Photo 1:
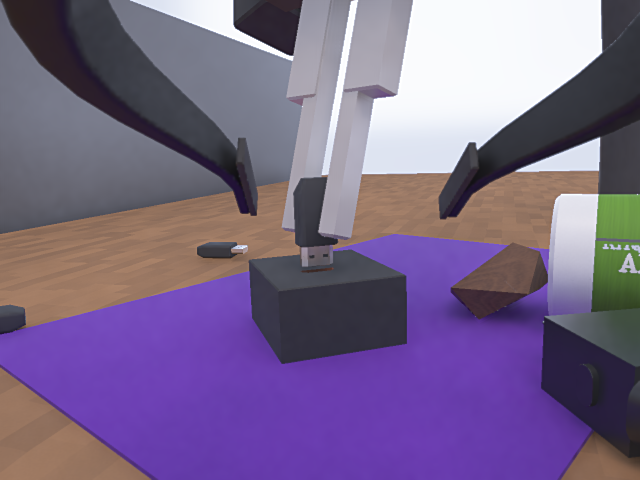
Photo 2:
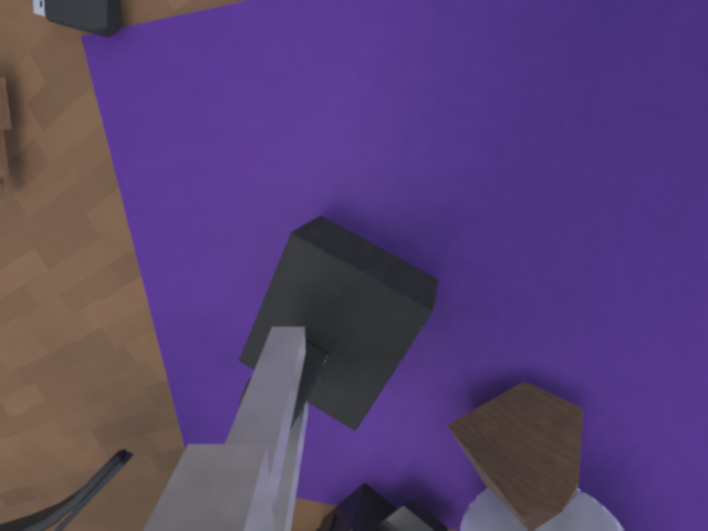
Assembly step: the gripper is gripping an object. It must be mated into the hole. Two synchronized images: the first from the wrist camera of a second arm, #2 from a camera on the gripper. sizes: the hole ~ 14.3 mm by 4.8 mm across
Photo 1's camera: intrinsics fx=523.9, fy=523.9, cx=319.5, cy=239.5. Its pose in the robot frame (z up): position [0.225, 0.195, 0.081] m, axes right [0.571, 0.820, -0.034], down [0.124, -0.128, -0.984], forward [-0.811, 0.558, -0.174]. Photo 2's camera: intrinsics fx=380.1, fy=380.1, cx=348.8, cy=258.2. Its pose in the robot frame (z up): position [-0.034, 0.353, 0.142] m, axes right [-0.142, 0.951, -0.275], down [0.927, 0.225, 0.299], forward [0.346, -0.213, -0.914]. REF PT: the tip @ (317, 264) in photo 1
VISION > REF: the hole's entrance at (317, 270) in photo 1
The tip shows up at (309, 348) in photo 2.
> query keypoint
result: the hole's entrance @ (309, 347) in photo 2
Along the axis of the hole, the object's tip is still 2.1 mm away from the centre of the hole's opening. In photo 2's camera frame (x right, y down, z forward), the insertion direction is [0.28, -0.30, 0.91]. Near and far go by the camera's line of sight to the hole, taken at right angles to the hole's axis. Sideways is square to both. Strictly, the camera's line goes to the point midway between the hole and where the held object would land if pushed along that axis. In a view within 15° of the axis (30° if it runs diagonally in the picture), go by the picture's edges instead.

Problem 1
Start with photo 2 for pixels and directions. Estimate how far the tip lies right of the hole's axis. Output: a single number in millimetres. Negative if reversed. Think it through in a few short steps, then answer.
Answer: Tip at (309, 348), hole at (309, 347)
Gap along the axis ≈ 2.1 mm
Pushed straight in, it lands at (311, 345)
Its miss has a component of 0.2 px right
Scale that way ≈ 2.76 px/mm
Offset = 0.2 / 2.76 = 0.1 mm
So: 0.1
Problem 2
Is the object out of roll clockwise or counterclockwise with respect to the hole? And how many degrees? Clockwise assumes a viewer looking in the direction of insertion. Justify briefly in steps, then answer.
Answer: Across its tip, its midline runs from (292, 339) to (326, 358)
Matched to the hole, that would run from (292, 339) to (326, 358)
So it's rolled about 0°
So: 0°
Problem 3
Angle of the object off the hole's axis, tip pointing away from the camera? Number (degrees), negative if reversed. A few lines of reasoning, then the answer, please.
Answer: If it were straight, the object would be seen about 38° from end-on
It's seen about 38° from end-on
Its tail end leans 38 - 38 = 0°
So: 0
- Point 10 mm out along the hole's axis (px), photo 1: (317, 247)
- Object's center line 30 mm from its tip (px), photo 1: (315, 194)
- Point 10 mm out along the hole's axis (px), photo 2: (298, 363)
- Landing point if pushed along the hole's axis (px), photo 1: (317, 269)
